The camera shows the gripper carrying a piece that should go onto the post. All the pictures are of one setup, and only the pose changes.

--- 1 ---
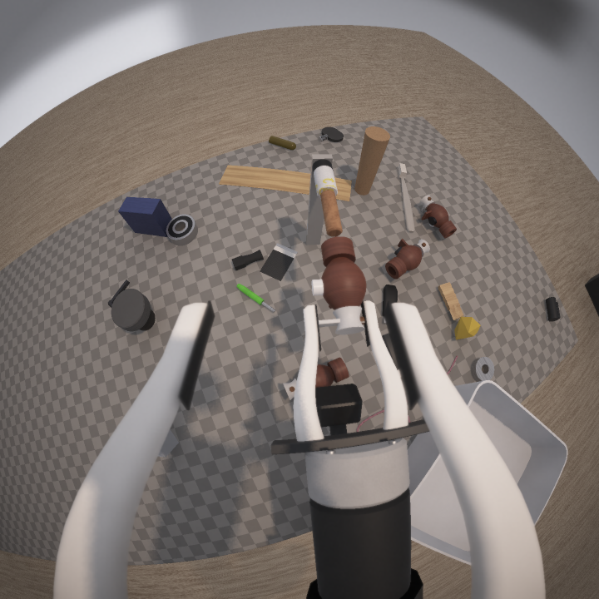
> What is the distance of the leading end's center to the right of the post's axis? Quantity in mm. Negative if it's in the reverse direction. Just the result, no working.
0.0
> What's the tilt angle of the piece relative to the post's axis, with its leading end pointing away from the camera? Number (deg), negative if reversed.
0
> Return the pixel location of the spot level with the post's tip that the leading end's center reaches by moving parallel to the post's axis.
(334, 233)
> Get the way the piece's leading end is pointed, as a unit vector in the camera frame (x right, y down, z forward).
[-0.08, -0.93, 0.35]

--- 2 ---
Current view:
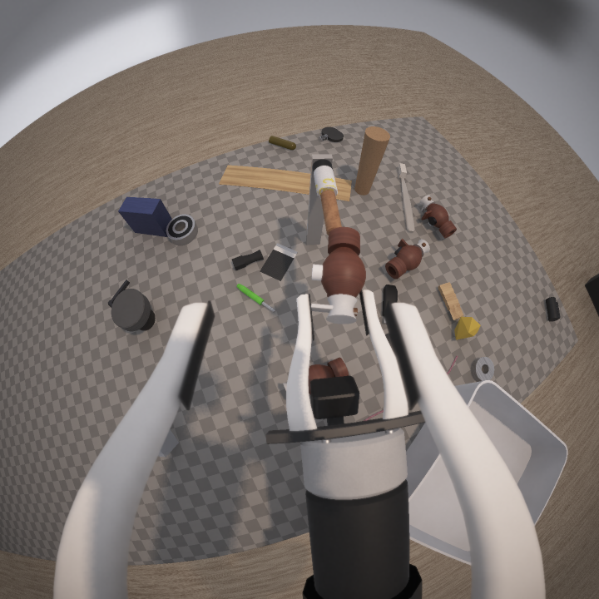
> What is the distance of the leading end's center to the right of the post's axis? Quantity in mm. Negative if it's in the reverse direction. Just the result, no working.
6.3
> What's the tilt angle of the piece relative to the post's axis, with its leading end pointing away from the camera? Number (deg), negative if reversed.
3
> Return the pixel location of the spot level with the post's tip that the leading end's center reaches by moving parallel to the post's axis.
(343, 231)
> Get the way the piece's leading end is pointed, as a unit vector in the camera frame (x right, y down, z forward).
[0.10, -0.93, 0.36]

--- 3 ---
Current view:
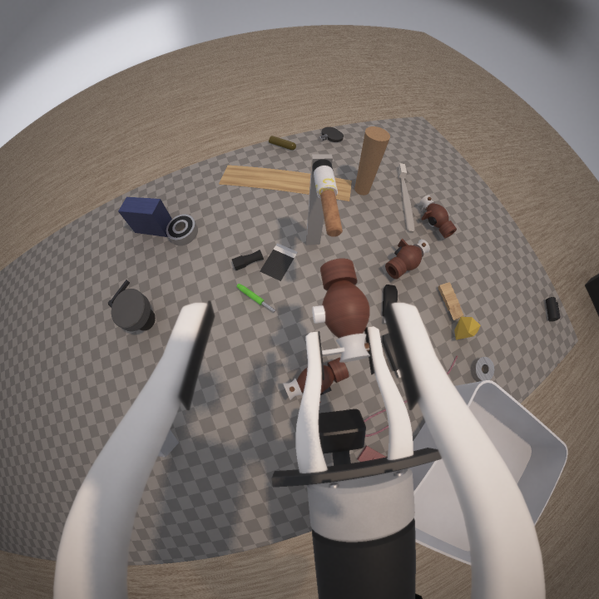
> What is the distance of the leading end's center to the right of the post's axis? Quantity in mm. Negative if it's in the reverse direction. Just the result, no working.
-2.5
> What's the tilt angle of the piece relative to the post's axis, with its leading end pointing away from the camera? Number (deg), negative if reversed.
-1
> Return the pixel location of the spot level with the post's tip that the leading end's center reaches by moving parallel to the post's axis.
(330, 231)
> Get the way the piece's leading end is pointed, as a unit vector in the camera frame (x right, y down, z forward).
[-0.14, -0.93, 0.35]

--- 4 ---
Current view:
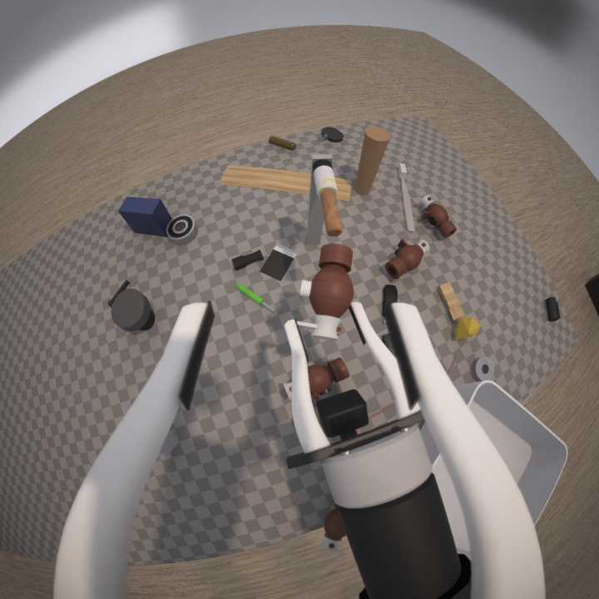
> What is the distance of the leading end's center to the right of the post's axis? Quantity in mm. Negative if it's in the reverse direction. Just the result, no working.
-0.4
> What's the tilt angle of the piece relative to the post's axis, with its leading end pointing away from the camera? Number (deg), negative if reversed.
-5
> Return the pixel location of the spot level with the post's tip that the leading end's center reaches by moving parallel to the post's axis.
(334, 234)
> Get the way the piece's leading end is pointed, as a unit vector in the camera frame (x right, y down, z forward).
[0.17, -0.96, 0.23]

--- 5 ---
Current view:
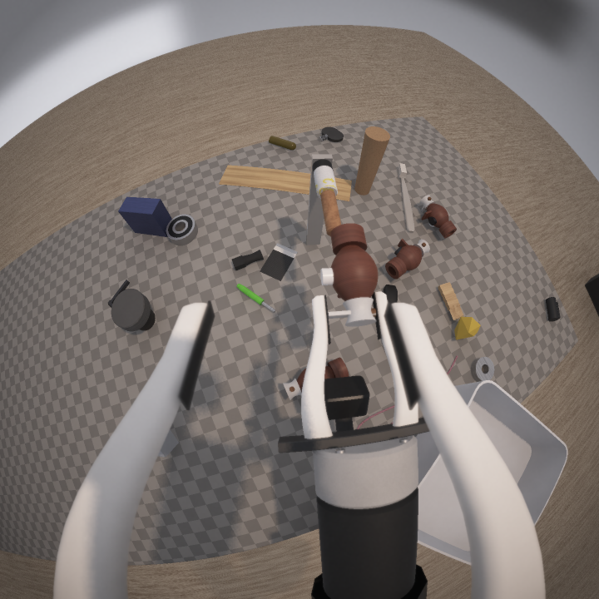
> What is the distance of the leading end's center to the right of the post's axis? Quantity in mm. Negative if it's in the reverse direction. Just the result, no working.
8.6
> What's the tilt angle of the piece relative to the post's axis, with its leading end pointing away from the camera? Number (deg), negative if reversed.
-3
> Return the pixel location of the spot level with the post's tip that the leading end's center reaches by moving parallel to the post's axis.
(345, 221)
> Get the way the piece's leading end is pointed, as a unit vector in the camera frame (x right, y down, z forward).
[-0.08, -0.95, 0.30]

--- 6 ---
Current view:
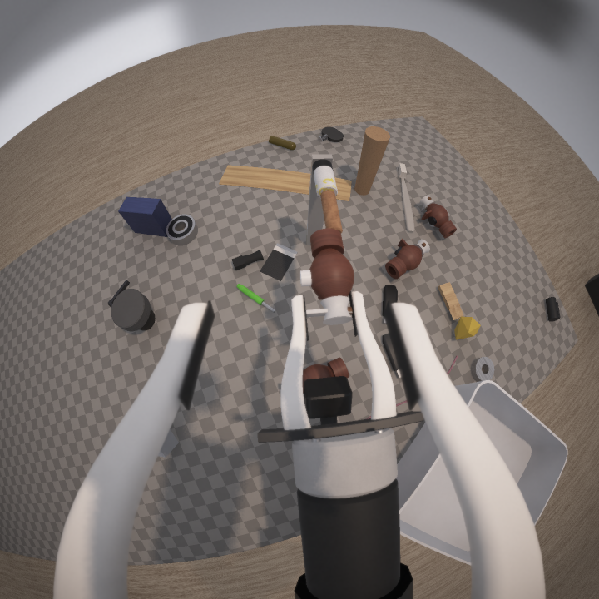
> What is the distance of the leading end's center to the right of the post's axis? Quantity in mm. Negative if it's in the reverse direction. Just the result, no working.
-6.9
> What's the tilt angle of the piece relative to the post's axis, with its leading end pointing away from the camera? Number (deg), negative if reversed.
0
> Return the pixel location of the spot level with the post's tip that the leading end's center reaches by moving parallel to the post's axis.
(325, 234)
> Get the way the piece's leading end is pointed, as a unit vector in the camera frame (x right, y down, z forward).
[-0.08, -0.93, 0.35]

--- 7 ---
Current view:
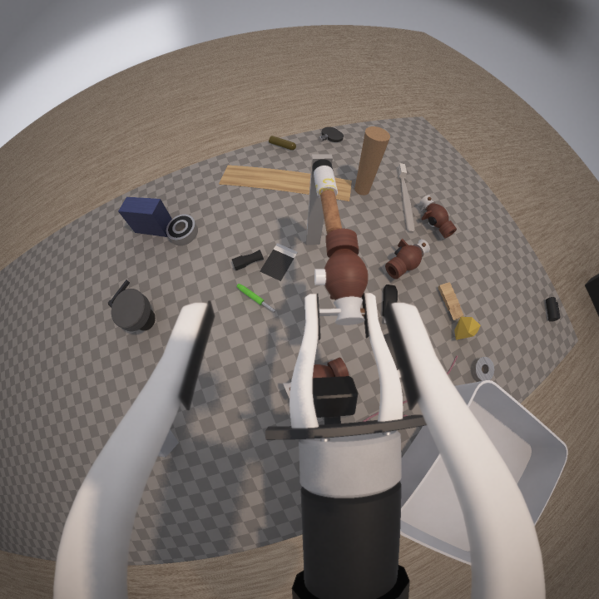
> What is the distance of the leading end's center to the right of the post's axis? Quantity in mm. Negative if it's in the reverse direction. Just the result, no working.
4.0
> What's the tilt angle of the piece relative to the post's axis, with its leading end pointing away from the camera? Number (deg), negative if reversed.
0
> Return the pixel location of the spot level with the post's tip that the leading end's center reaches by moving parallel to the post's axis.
(340, 232)
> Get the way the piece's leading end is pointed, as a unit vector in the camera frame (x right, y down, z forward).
[-0.03, -0.94, 0.34]
